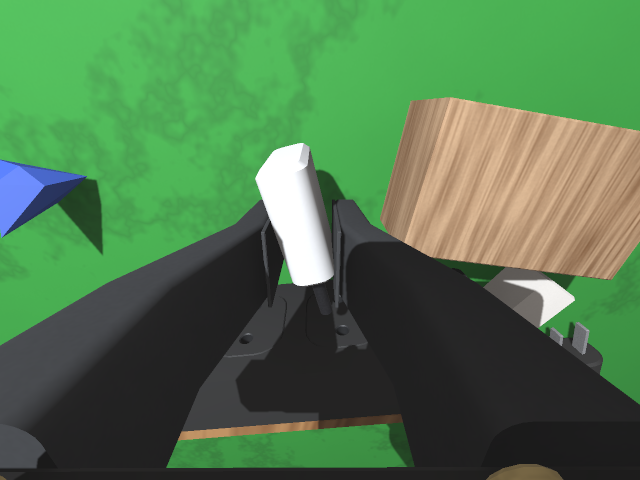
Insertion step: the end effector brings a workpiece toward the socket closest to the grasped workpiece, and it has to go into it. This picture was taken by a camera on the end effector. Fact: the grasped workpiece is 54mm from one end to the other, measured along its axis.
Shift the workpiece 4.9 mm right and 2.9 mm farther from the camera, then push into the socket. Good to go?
Not yet. Swing the workpiece's rear end 8° right and 3° farther from the camera, pivoting on its tip. Then make that move, and slide it straight in.
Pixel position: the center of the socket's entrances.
[340, 313]
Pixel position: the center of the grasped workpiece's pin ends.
[325, 294]
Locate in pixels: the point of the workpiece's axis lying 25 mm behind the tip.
[309, 239]
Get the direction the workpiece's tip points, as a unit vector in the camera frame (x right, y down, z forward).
[0.24, 0.85, 0.47]
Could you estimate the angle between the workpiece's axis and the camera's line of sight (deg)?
51
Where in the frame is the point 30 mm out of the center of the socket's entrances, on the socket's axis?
[334, 250]
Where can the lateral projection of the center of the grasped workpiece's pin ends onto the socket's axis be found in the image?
[338, 288]
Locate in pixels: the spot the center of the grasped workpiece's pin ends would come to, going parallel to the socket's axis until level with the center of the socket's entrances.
[328, 319]
